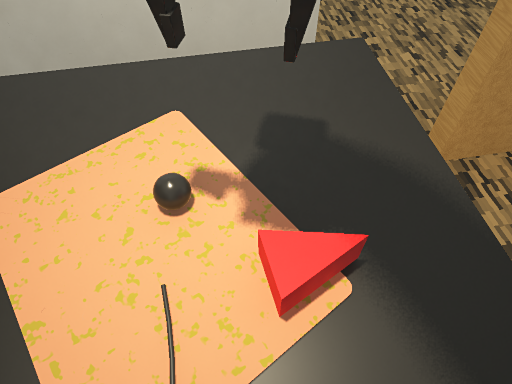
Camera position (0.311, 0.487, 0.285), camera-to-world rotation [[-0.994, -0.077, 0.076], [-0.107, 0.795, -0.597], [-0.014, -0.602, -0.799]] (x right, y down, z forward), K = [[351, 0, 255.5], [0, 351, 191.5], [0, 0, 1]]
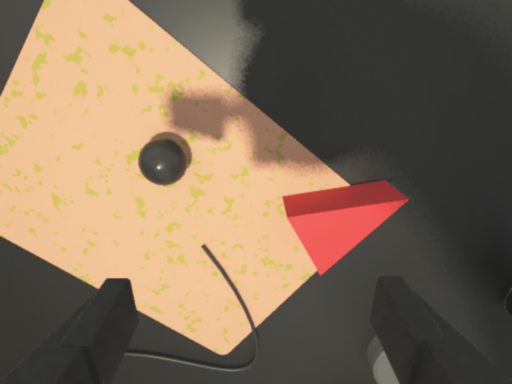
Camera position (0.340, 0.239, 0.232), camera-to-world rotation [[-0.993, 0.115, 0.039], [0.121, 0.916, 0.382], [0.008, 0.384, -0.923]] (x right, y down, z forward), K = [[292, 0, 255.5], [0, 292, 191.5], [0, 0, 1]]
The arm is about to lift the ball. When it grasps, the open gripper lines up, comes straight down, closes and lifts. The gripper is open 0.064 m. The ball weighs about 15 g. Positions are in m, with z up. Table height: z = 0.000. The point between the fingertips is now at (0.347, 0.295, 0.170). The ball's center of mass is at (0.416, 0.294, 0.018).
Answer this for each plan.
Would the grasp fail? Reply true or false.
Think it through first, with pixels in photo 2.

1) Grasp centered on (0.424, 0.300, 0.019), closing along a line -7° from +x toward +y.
Open fingertips: (112, 171) and (196, 170)
Their height above the table: 0.019 m
Way in: clear.
The fingers overlap it by 0.016 m from their tips.
Width at the pads: 0.035 m
Once gripped, the pads press on it about 10° from head-on.
Weight: about 15 g
Center of mass: (163, 162), 0.007 m horizontally from the middle of where it's gripped
The pads can hold that.
Answer: false
